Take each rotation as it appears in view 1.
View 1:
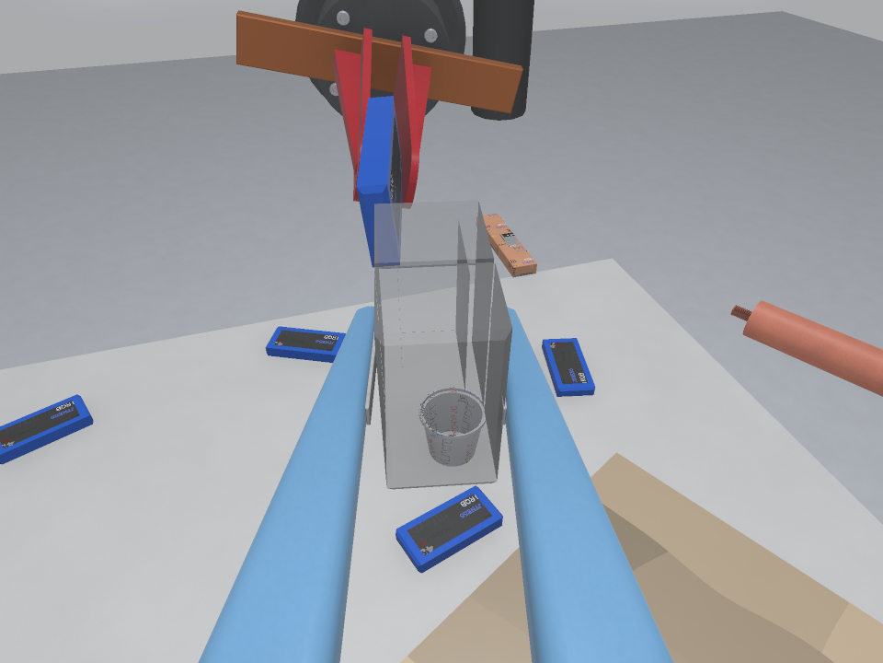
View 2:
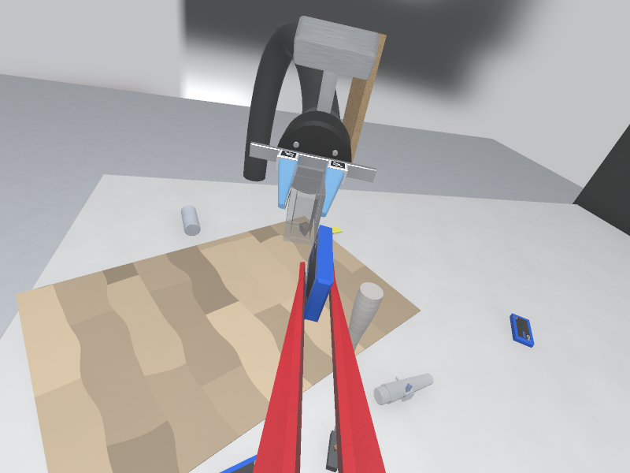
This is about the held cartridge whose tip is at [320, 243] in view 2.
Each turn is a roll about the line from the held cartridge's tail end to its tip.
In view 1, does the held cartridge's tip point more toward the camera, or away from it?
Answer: toward
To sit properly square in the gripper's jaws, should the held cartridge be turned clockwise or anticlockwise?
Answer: clockwise
